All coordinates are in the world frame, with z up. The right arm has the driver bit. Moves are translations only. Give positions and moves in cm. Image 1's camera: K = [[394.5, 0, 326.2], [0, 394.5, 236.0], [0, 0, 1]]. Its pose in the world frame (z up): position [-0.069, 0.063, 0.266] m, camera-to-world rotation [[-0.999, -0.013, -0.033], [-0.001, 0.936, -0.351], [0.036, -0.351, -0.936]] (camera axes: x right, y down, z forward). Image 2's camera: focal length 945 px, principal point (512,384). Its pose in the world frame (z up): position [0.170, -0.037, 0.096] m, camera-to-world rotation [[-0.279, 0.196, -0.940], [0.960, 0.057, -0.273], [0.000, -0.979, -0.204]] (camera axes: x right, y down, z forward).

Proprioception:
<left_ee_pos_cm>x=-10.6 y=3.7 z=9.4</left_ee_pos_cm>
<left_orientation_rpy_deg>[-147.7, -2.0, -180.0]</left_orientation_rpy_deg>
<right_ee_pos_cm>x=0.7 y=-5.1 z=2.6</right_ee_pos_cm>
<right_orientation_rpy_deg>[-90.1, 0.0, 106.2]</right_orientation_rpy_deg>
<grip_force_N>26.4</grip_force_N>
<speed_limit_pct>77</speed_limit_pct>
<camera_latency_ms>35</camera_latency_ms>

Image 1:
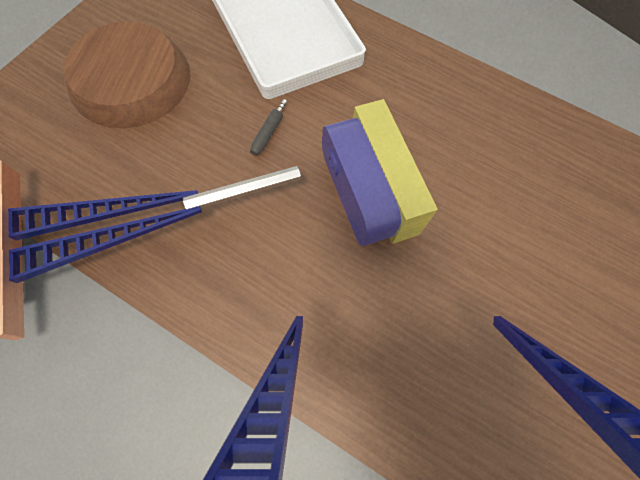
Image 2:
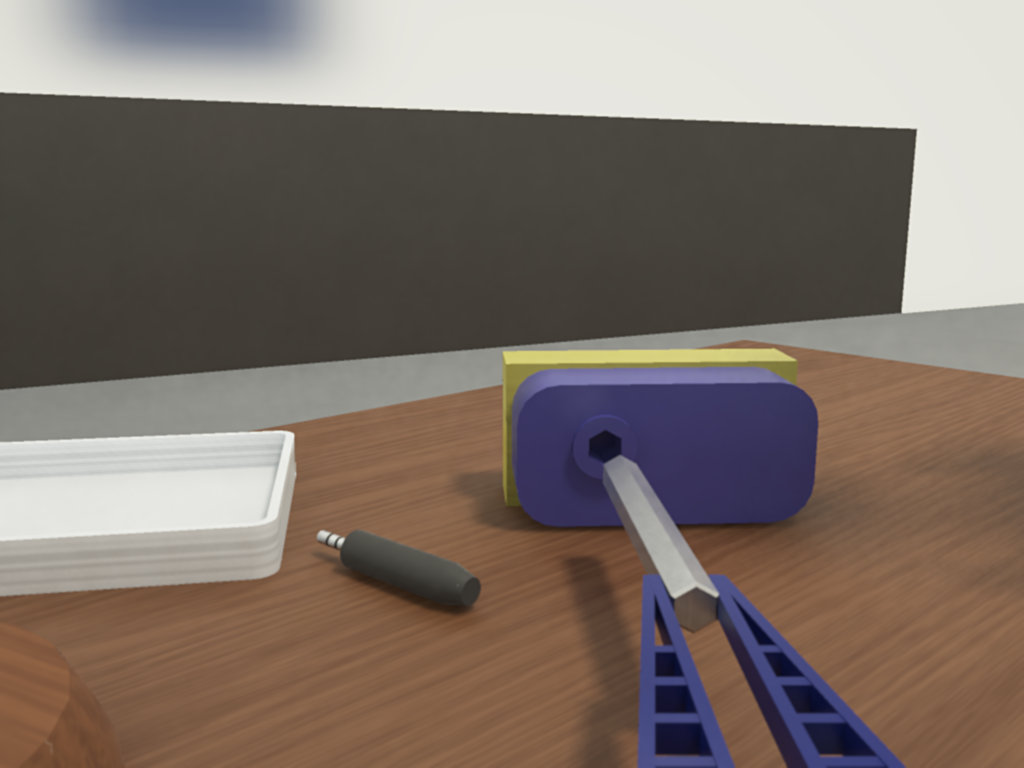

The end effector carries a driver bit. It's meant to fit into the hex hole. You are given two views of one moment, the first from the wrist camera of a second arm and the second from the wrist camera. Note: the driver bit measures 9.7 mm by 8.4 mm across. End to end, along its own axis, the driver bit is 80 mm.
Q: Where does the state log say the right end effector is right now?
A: x=0.7 y=-5.1 z=2.6

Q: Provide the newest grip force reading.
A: 26.4 N
